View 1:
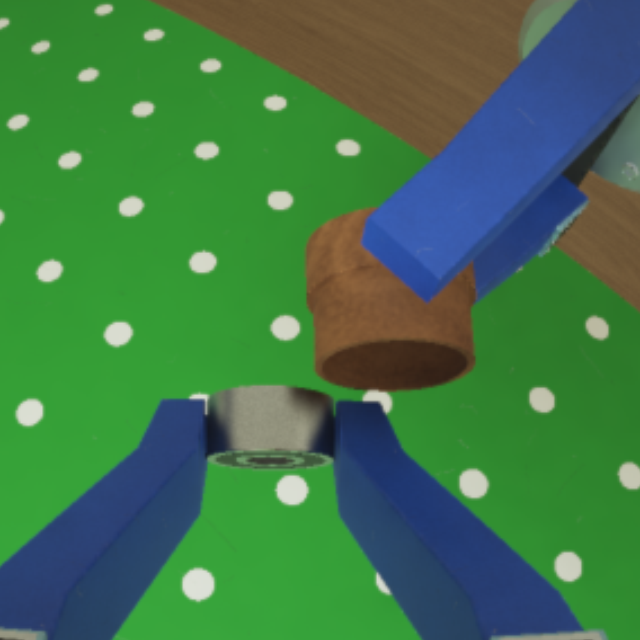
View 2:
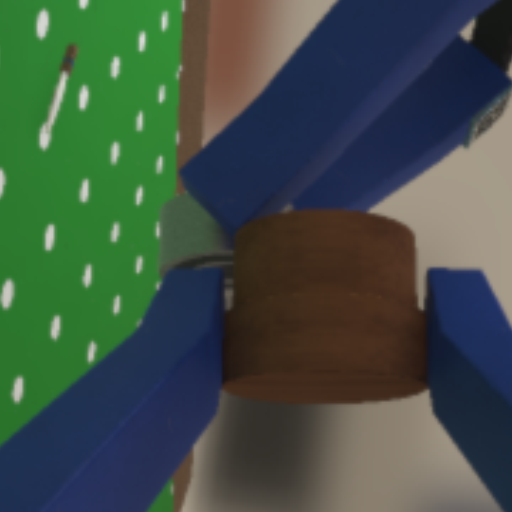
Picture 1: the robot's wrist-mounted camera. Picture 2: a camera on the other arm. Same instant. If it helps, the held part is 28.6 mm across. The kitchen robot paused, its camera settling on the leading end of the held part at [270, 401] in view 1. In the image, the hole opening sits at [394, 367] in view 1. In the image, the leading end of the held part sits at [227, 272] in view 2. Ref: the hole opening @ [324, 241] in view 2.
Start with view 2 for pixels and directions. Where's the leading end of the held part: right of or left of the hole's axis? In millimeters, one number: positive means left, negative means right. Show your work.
Leading end at [227, 272], hole at [324, 241]
Gap along the axis ≈ 1.5 mm
Pushed straight in, it lands at [227, 279]
Its miss has a component of 96.2 px left
Scale that way ≈ 5.22 px/mm
Offset = 96.2 / 5.22 = 18.4 mm
=> 18.4
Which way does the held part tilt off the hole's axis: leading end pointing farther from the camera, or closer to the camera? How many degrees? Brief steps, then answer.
Leading end at [227, 272]
10 mm back along its center line: [227, 227]
If it were straight, that would be at [229, 226]
The difference has a component of 0.1 px farther from the camera
At about 1.62 px/mm, that's 0.1 / 1.62 = 0.1 mm
Its back end leans asin(0.1 / 10) = 1° that way, so its leading end points closer to the camera
=> 1° closer
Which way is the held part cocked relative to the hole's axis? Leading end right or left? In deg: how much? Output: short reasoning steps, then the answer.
Leading end at [227, 272]
10 mm back along its center line: [227, 227]
If it were straight, that would be at [229, 226]
The difference has a component of 2.4 px left
At about 4.76 px/mm, that's 2.4 / 4.76 = 0.5 mm
Its back end leans asin(0.5 / 10) = 3° that way, so its leading end points right
=> 3° right
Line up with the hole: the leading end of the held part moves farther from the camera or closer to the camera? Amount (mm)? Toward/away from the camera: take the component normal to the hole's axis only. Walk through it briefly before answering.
View 2: leading end at [227, 272], hole at [324, 241]
View 1: leading end at [270, 401], hole at [394, 367]
Let g be the gap along the axis, d the offset away from view 2's camera, and s the offset to the right in view 2
s ≈ -18.4 mm
In view 2 it looks -6.5 mm out along the axis: 0.95 g - 0.32 d - 0.02 s = -6.5
In view 1 it looks -27.9 mm across the axis (right is positive): -0.99 d + 0.12 s = -27.9
Solving: g = 1.5 mm, d = 26.0 mm
=> 26.0 mm closer
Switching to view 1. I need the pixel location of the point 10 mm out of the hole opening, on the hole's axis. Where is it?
[396, 415]
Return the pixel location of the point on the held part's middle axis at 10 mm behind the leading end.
[270, 445]
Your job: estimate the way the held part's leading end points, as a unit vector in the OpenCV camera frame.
[0.01, -0.98, 0.19]
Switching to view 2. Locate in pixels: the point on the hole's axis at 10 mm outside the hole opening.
[324, 189]
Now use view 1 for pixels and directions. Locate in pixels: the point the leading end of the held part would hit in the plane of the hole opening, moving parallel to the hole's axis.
[271, 395]
